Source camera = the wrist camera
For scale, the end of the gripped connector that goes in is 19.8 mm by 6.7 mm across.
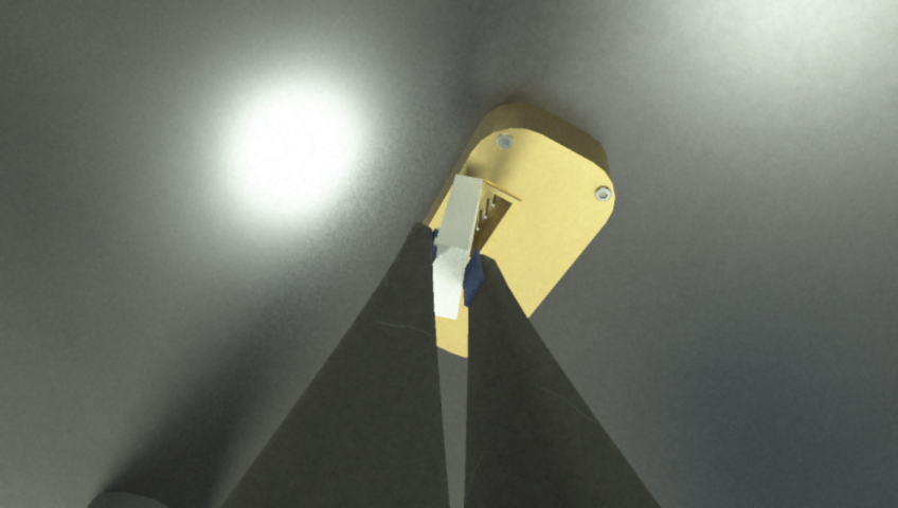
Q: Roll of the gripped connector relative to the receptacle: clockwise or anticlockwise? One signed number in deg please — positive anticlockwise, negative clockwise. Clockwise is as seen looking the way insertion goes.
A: 20

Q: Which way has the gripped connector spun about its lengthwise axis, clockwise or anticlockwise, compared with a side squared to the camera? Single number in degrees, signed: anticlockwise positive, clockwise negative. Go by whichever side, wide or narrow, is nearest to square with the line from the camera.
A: 4

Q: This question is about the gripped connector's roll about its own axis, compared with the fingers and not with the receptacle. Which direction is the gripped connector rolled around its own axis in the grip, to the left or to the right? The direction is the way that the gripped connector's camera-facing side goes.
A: left

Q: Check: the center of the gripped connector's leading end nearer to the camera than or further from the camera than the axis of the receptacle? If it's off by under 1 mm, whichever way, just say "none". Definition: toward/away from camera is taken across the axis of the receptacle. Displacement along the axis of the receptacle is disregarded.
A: nearer

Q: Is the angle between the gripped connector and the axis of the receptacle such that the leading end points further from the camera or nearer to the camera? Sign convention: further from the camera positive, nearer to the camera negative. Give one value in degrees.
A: -6
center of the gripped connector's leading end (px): [464, 208]
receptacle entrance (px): [480, 226]
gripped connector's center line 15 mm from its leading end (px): [455, 245]
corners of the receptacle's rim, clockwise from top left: [487, 190], [512, 203], [474, 259], [451, 247]
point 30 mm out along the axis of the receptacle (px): [467, 297]
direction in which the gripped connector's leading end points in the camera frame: [0.17, -0.64, 0.75]
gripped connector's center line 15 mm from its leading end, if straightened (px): [457, 240]
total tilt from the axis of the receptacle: 6°
